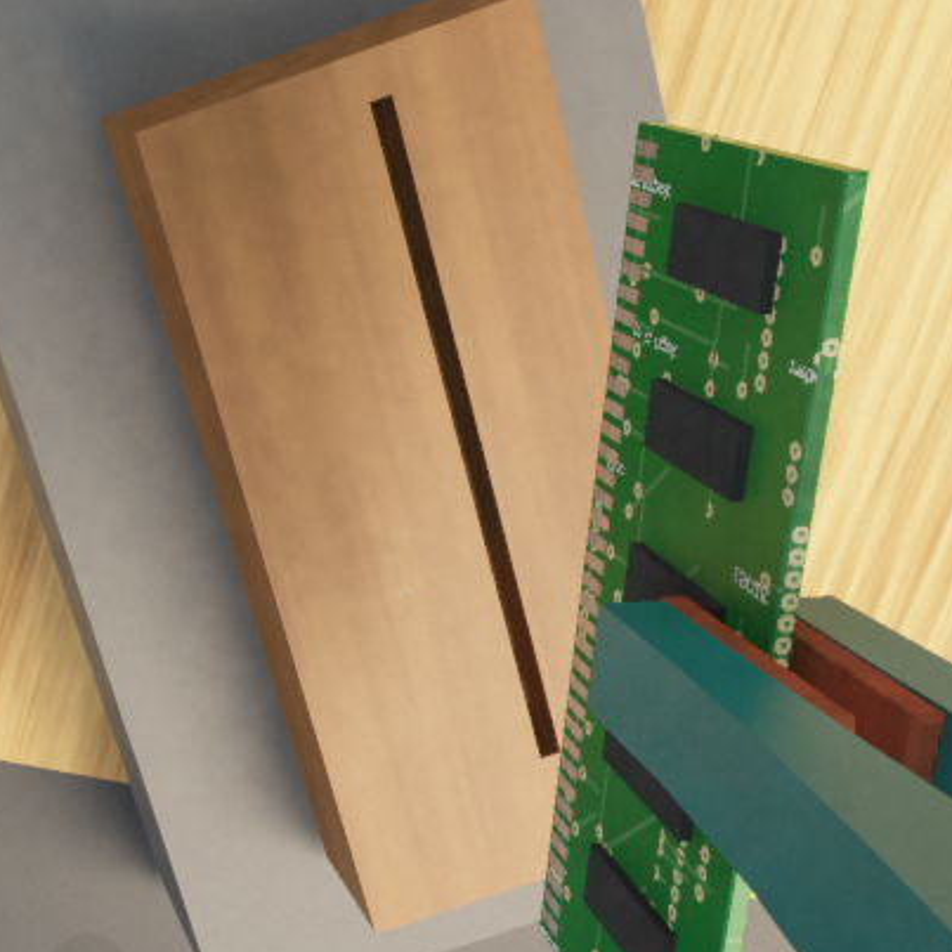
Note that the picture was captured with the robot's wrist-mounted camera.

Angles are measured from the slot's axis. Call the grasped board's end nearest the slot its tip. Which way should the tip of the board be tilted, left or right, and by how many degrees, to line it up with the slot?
Left, 3 degrees

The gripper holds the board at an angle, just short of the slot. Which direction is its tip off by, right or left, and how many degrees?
Right, 3 degrees

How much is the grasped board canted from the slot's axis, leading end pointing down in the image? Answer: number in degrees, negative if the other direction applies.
-1

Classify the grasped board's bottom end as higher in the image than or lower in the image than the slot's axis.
lower

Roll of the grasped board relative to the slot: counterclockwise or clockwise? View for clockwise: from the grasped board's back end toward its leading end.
clockwise

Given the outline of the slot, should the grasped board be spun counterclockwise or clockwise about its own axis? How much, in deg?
19° counterclockwise

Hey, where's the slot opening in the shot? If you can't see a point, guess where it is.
(470, 445)

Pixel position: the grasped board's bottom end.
(593, 554)

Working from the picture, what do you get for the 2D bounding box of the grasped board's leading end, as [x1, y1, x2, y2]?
[540, 141, 654, 913]

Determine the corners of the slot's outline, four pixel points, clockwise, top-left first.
(371, 111), (394, 103), (558, 744), (538, 751)

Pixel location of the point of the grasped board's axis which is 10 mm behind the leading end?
(644, 597)

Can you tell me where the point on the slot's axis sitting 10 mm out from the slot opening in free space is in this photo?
(511, 472)

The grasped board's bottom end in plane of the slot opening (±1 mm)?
no

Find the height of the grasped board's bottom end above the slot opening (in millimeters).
30

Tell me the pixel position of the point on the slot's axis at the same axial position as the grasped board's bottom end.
(609, 537)

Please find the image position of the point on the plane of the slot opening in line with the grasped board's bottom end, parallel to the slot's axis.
(457, 460)
